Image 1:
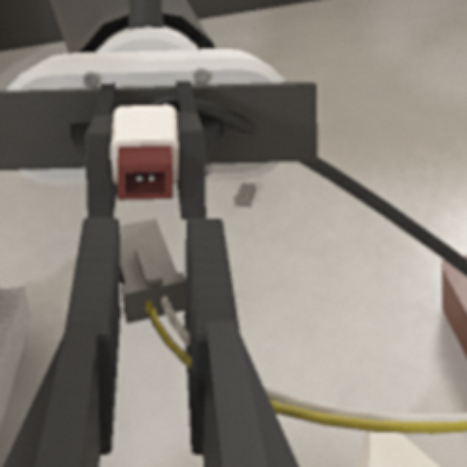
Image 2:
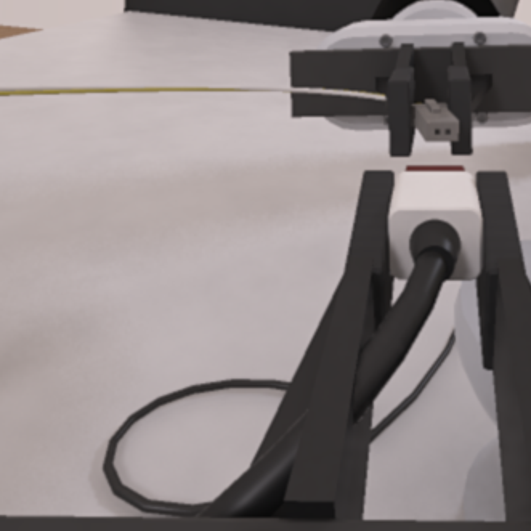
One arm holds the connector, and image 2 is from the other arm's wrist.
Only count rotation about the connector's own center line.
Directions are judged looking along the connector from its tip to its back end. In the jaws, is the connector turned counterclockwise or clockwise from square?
Clockwise

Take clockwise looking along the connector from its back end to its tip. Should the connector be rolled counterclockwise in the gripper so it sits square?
No
